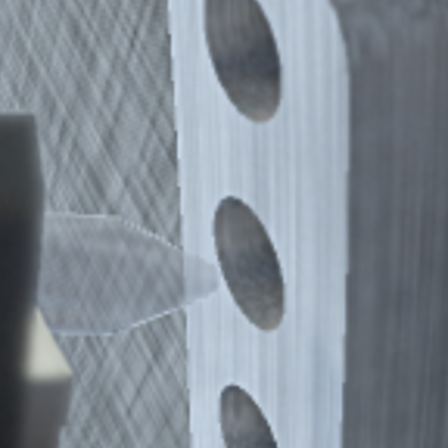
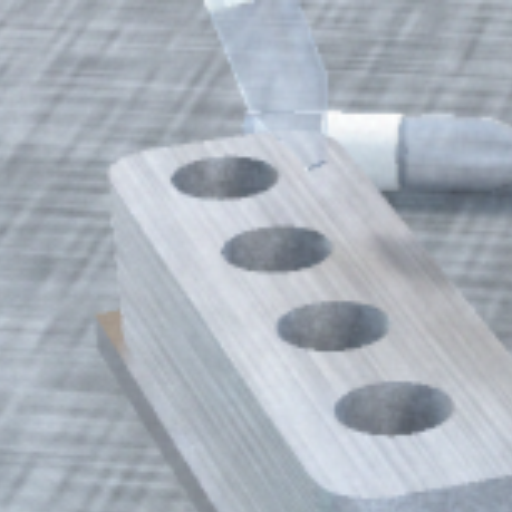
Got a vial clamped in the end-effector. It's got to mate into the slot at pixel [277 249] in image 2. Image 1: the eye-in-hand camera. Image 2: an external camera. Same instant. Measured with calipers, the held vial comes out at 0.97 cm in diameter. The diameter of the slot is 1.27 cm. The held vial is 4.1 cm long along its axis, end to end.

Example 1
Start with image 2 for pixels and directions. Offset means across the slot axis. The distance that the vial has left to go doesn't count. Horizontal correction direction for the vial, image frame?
left

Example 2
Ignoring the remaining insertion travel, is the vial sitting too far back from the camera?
Yes.

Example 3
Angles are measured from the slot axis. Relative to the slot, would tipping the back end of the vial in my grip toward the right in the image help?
Yes

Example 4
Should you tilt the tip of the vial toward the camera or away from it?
away

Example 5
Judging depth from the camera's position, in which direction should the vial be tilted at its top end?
Toward the camera's position
